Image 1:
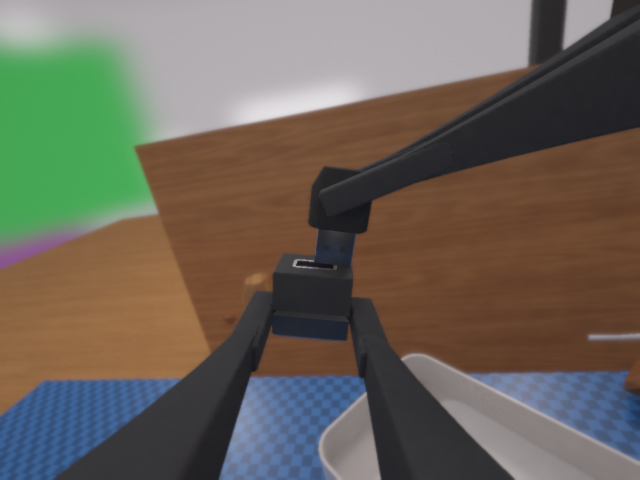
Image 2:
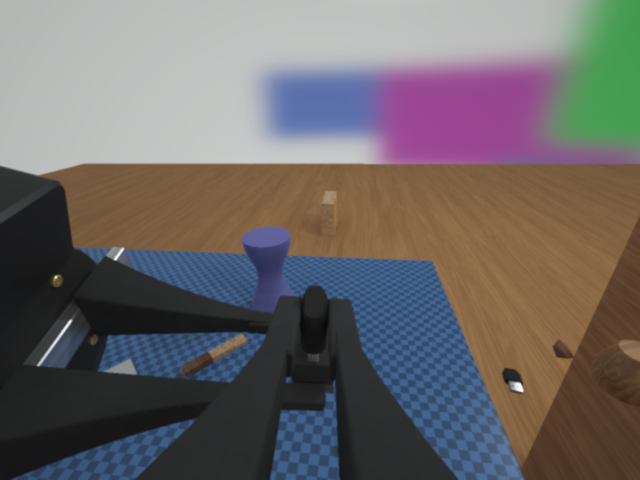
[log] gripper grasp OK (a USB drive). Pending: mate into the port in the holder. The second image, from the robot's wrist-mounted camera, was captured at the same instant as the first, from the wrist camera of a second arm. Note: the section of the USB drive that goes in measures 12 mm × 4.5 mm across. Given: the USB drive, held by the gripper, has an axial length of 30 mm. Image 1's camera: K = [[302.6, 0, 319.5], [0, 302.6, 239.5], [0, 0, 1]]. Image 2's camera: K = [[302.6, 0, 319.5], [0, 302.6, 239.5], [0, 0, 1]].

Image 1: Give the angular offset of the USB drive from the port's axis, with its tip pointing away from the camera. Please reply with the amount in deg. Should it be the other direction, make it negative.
0
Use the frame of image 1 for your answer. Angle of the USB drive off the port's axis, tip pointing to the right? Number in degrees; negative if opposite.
-3
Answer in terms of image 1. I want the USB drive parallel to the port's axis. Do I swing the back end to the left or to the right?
left
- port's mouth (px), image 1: (315, 264)
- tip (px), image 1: (332, 262)
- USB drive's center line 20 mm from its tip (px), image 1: (340, 202)
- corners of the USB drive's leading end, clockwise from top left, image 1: (314, 257), (350, 262), (350, 267), (313, 262)
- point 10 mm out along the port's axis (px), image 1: (316, 235)
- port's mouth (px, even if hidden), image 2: (314, 336)
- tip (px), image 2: (314, 347)
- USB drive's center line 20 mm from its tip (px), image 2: (314, 318)
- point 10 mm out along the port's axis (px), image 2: (314, 321)
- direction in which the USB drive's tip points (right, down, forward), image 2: [-0.02, 0.74, 0.67]
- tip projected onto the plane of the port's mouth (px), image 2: (314, 349)
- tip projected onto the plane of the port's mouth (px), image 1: (332, 265)
